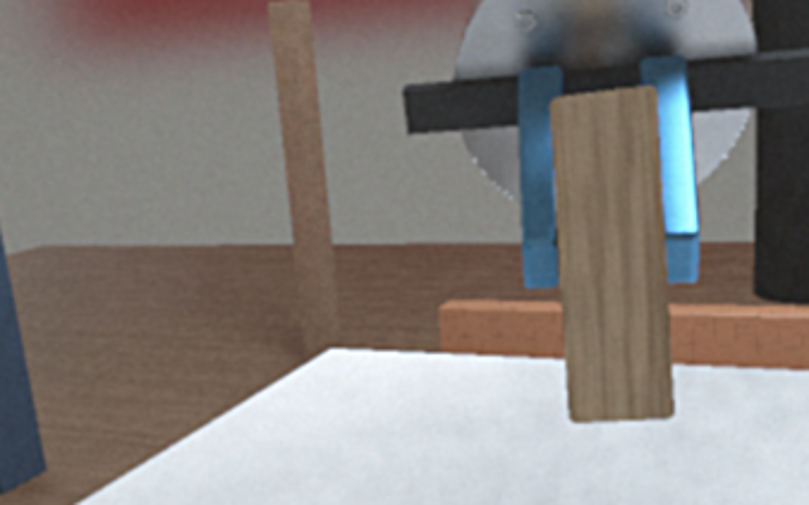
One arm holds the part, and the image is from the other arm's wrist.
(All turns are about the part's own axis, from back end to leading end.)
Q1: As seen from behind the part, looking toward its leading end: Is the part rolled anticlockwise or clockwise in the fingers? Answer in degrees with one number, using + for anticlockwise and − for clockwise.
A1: -2.2

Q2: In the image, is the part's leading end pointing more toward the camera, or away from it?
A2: Toward
